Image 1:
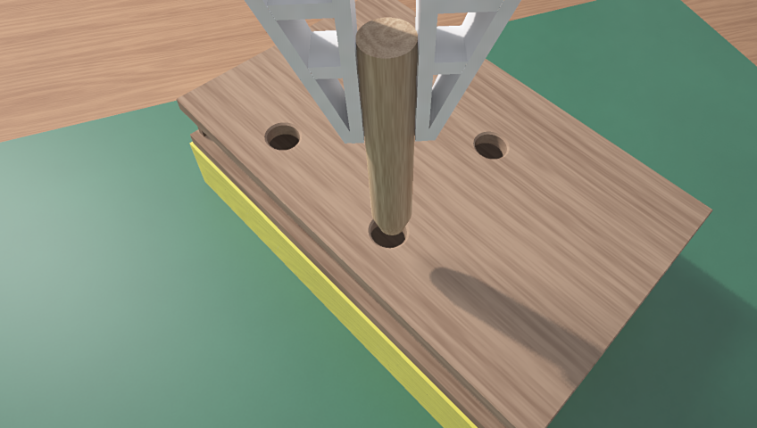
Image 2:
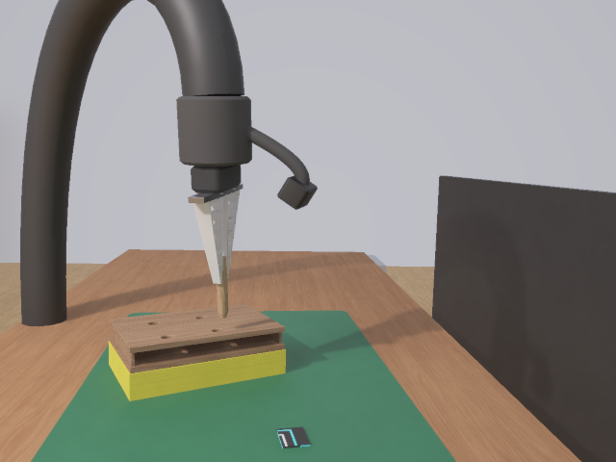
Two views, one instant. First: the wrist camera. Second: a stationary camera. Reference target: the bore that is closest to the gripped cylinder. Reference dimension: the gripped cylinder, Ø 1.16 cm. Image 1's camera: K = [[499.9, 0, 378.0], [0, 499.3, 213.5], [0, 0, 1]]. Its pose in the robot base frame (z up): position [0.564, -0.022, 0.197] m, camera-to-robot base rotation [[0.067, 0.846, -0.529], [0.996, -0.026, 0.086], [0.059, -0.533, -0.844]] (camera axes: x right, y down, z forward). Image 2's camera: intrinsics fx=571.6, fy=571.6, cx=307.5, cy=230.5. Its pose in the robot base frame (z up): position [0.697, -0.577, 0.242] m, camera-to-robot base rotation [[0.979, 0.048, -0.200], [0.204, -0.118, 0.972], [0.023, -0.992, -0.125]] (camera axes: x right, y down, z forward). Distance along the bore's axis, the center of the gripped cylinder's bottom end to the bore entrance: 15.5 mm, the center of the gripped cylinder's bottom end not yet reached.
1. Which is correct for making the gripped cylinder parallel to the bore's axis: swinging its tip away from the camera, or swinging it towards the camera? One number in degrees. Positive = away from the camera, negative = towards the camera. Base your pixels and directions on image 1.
-1

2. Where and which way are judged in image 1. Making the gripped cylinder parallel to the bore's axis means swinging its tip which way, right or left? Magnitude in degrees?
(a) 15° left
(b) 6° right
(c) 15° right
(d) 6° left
d

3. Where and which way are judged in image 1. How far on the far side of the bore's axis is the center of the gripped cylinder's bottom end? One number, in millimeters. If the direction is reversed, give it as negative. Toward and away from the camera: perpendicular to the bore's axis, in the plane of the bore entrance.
-6.7
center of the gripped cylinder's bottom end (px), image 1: (392, 224)
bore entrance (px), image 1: (388, 230)
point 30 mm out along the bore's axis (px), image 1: (397, 177)
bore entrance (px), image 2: (217, 330)
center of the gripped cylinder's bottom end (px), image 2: (223, 317)
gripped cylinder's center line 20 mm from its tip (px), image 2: (222, 299)
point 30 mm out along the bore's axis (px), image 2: (217, 303)
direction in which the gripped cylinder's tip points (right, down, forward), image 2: [0.00, 0.98, 0.22]
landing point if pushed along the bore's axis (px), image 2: (223, 331)
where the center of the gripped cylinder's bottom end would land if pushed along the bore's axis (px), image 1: (388, 248)

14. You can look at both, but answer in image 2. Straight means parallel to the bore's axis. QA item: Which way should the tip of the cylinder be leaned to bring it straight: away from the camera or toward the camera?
The tip should be leaned 5° toward the camera.
